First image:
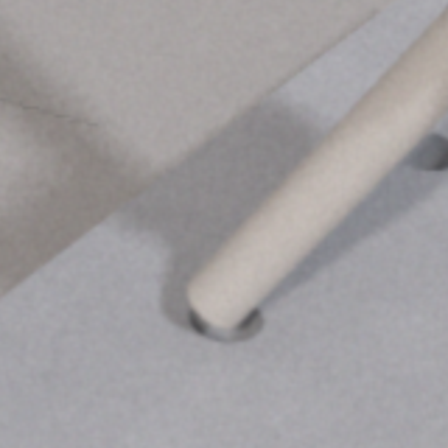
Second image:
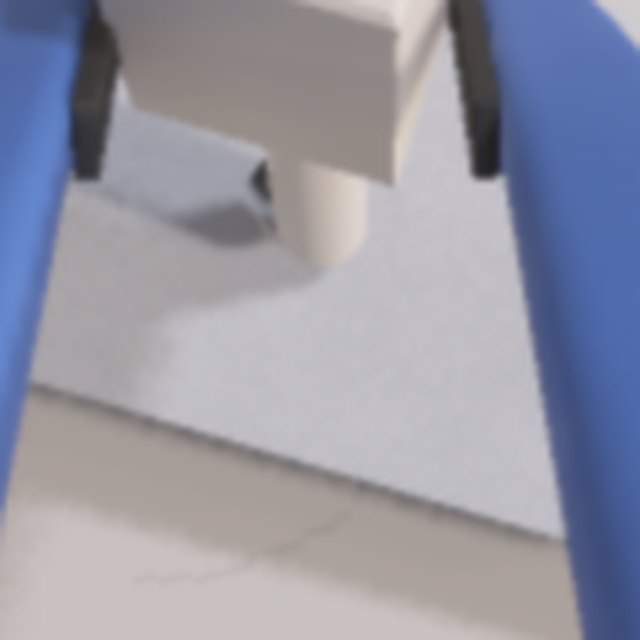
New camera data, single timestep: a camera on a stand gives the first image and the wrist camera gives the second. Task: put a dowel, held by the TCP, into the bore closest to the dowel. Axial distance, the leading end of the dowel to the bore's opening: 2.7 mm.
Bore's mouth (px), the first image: (226, 319)
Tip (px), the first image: (212, 303)
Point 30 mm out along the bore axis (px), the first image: (261, 46)
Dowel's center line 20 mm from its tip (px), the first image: (338, 173)
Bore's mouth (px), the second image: (297, 197)
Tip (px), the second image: (321, 224)
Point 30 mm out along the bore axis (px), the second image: (294, 331)
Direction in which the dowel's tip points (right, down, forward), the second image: [0.02, 0.30, 0.95]
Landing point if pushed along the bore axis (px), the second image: (321, 213)
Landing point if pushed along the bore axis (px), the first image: (209, 325)
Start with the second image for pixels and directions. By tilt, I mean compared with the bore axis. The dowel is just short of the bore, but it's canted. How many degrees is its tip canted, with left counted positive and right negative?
-1.5°
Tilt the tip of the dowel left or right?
Left
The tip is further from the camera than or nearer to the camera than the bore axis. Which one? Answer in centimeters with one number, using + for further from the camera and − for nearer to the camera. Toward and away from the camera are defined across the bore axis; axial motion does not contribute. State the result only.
+0.1
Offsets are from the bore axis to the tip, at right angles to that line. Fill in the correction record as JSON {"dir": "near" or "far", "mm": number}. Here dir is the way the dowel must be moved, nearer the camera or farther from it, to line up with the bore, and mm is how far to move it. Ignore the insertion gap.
{"dir": "near", "mm": 1}
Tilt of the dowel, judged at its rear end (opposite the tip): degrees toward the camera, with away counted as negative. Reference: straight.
30.3°
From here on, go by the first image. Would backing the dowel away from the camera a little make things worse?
No
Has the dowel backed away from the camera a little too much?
No
